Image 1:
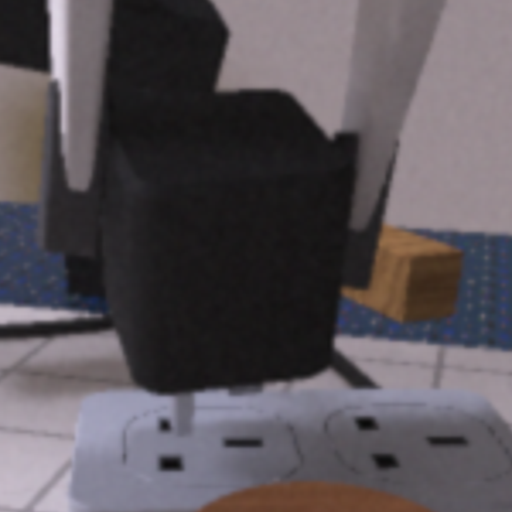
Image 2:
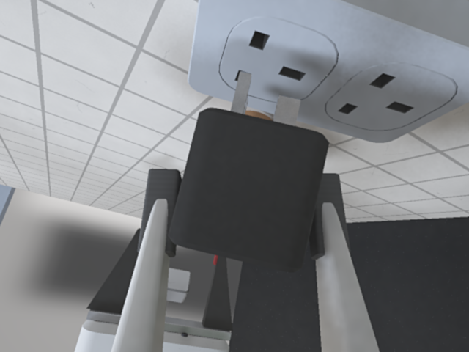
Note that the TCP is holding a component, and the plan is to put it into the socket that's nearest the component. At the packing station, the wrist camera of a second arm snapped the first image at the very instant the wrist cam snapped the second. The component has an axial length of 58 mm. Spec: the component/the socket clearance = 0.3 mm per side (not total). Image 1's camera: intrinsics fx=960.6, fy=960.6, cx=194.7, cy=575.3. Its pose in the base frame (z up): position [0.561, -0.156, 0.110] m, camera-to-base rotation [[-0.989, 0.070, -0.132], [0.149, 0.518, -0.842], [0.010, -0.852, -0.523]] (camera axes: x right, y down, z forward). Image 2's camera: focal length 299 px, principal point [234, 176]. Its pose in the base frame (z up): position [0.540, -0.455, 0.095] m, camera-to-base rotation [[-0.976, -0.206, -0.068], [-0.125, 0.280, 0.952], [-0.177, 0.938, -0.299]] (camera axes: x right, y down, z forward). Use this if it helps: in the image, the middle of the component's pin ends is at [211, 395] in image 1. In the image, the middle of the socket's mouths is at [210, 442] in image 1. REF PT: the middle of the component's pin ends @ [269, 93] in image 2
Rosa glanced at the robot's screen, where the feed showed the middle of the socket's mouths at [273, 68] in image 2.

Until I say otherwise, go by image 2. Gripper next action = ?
Tilt the component's back end 4 deg right and 13 deg towards the camera, pivoting on its tip. Twist it 10 deg clockwise, as seen from its back end. Then push it straight in.
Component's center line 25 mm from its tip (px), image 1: [214, 294]
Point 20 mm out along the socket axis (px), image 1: [212, 359]
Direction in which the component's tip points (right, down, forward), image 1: [-0.01, 0.71, 0.71]
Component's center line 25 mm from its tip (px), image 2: [254, 158]
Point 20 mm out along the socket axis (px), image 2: [266, 113]
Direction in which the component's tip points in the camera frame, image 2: [0.23, -0.97, 0.08]
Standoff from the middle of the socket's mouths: 11.6 mm
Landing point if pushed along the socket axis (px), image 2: [273, 67]
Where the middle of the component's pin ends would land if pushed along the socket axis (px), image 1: [210, 442]
